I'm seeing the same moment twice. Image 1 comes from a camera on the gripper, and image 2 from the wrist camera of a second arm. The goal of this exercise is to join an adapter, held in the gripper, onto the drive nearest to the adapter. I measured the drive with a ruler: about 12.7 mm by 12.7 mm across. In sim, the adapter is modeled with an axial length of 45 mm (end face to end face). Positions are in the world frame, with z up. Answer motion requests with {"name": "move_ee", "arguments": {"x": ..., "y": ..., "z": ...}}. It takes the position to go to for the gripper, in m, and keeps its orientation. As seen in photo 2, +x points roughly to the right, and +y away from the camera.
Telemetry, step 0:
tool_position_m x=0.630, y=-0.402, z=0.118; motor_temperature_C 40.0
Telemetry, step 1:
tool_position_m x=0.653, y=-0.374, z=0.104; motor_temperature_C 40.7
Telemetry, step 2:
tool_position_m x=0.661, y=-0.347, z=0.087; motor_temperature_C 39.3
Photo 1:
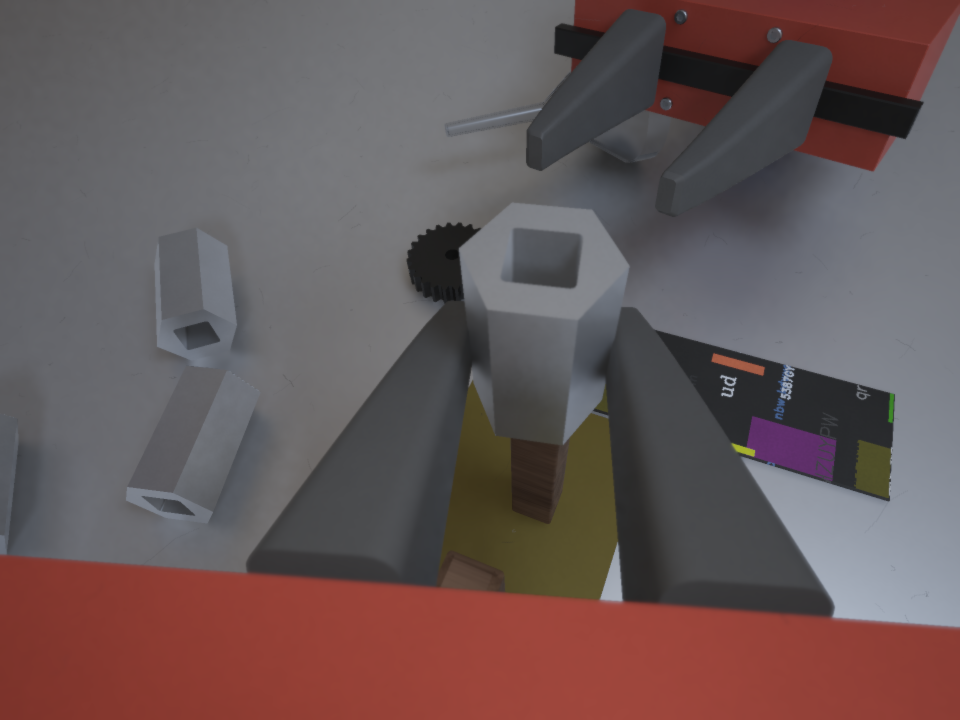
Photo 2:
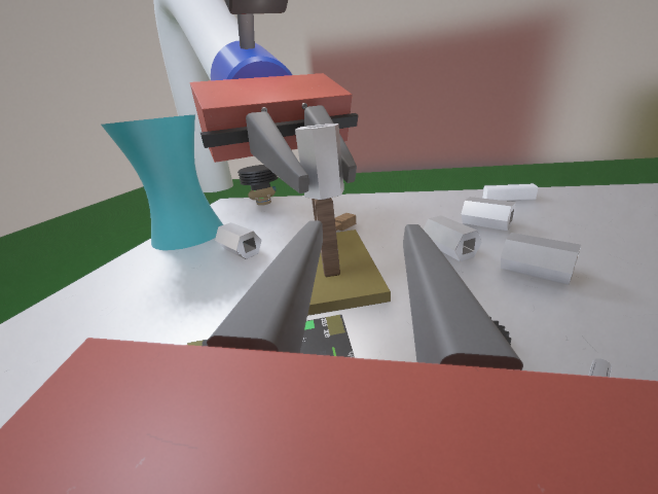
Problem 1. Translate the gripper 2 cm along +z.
{"name": "move_ee", "arguments": {"x": 0.661, "y": -0.347, "z": 0.107}}
